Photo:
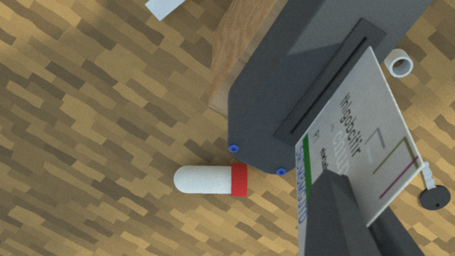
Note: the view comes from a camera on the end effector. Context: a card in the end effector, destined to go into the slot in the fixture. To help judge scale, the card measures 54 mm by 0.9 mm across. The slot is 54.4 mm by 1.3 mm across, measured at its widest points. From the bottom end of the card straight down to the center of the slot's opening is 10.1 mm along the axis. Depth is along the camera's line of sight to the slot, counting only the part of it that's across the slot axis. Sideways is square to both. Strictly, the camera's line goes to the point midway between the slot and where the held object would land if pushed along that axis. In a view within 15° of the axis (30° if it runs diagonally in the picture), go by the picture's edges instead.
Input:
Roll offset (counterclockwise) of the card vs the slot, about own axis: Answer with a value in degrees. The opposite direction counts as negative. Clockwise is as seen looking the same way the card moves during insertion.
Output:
2
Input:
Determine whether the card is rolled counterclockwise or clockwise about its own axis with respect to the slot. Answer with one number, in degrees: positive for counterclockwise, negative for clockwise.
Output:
2
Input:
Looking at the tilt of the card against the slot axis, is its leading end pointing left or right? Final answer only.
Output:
right
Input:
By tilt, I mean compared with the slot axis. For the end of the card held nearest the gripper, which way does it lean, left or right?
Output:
left
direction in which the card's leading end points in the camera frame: [0.10, -0.48, 0.87]
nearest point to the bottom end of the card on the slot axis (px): (330, 99)
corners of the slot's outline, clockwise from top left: (363, 39), (365, 40), (293, 132), (291, 131)
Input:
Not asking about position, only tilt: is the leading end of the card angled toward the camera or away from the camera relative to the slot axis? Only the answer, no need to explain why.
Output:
away
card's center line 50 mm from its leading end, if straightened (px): (357, 170)
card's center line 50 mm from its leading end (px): (342, 163)
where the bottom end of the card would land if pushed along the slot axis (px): (326, 88)
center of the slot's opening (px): (326, 88)
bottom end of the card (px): (330, 99)
